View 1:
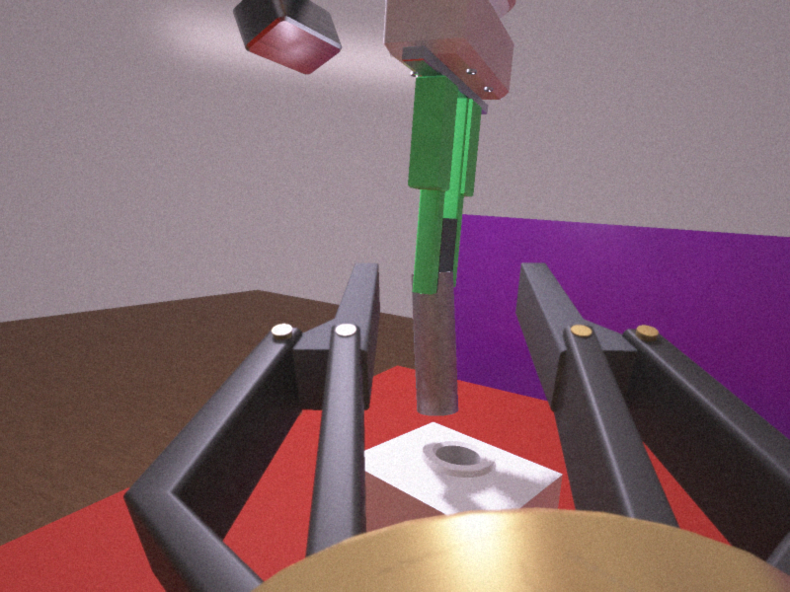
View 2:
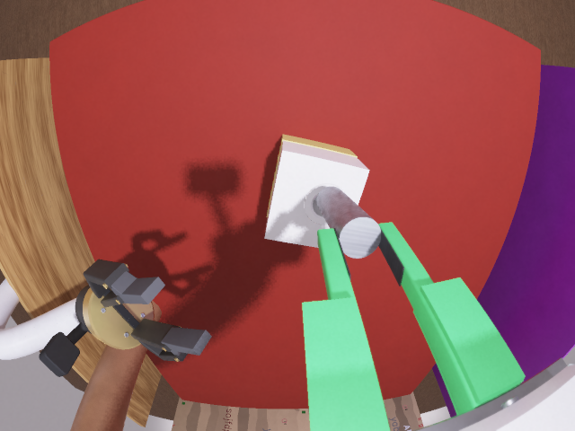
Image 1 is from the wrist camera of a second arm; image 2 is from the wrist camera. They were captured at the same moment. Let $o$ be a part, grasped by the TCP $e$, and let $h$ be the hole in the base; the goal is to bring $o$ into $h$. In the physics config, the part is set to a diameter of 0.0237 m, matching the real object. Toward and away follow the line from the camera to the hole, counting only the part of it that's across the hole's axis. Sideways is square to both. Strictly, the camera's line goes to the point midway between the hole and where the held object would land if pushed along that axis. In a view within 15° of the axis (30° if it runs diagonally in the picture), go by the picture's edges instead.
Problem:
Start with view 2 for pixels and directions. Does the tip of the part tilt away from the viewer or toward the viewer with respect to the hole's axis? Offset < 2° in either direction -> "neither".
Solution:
away

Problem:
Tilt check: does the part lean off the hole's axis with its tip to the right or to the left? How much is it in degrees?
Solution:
left, 5°

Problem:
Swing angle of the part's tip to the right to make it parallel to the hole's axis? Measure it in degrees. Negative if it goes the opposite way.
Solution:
5

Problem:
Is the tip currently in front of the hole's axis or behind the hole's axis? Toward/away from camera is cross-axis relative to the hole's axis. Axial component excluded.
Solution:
in front

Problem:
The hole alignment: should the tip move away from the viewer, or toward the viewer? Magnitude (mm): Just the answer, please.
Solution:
away, 14 mm
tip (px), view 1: [437, 410]
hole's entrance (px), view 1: [458, 452]
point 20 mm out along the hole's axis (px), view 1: [461, 418]
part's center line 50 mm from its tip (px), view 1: [434, 323]
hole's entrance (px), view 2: [326, 205]
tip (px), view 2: [330, 200]
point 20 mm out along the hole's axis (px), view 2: [330, 215]
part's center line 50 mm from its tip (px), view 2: [346, 220]
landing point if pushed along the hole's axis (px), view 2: [327, 190]
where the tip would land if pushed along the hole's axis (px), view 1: [434, 445]
